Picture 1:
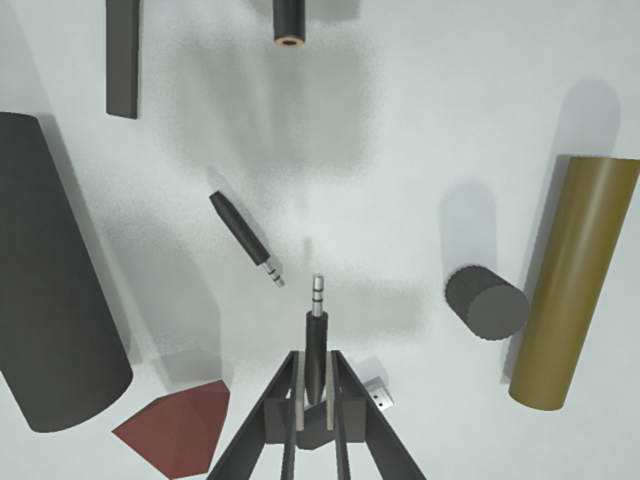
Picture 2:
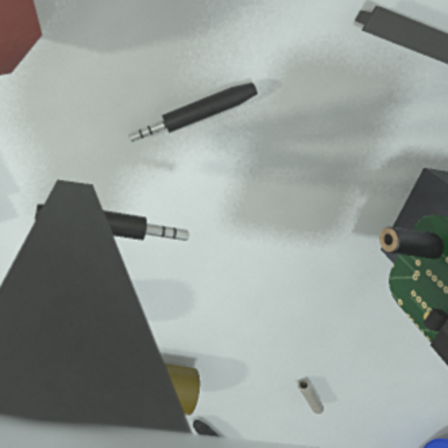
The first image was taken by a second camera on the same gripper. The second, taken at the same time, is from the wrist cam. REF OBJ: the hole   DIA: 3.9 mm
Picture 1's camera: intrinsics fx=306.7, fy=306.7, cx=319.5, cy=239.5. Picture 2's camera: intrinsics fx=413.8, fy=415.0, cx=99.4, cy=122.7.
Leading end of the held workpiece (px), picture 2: [188, 235]
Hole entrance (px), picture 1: [289, 42]
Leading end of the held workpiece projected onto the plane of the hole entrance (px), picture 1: [320, 41]
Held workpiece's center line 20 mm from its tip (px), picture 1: [316, 331]
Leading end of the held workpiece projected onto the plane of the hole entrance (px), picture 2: [380, 262]
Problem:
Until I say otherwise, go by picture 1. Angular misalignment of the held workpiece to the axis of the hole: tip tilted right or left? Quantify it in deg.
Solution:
1° right
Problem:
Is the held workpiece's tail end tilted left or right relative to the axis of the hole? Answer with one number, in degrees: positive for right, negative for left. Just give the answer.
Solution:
-1
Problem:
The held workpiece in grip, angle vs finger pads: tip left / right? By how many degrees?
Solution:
2° right
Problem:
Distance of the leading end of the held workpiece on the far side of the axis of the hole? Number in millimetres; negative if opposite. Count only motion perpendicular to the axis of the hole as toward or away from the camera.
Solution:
-1.4
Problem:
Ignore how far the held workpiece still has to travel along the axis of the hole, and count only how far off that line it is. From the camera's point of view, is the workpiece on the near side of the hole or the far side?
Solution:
The near side.
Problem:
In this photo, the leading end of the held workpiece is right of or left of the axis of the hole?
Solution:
Right
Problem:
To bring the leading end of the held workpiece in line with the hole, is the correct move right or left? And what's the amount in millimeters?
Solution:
8.0 mm left
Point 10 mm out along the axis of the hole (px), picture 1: [290, 85]
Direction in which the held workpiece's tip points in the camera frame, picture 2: [0.98, 0.17, 0.08]
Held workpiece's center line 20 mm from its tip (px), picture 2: [124, 225]
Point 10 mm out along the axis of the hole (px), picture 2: [358, 235]
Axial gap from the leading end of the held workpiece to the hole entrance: 63.5 mm
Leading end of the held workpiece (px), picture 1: [318, 274]
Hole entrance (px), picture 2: [388, 239]
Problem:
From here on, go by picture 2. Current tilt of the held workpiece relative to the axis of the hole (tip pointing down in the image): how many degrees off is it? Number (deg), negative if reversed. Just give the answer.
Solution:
1
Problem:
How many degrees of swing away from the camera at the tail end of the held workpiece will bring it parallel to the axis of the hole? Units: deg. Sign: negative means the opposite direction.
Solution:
1
